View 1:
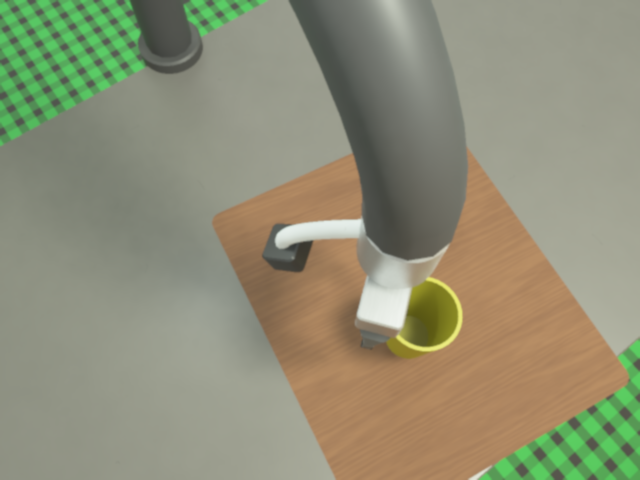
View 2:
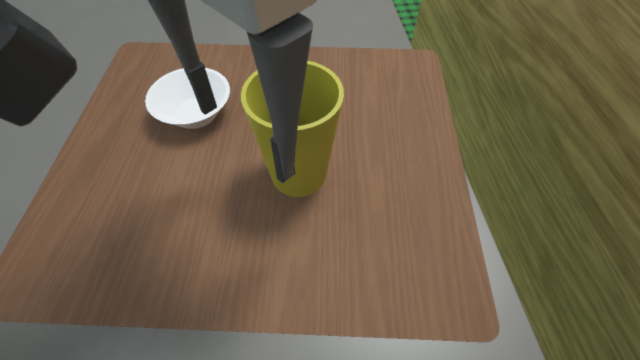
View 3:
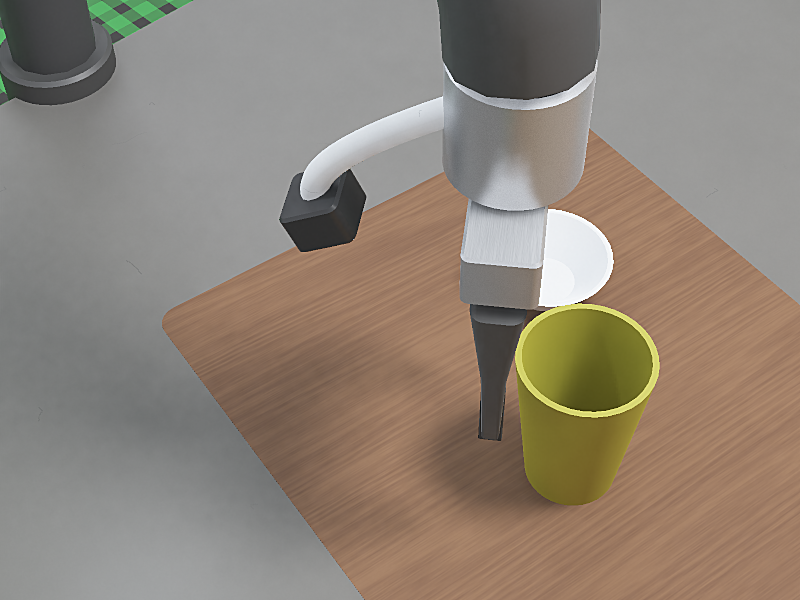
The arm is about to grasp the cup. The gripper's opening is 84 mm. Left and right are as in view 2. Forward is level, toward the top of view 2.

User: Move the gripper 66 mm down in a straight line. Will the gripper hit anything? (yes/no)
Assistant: no
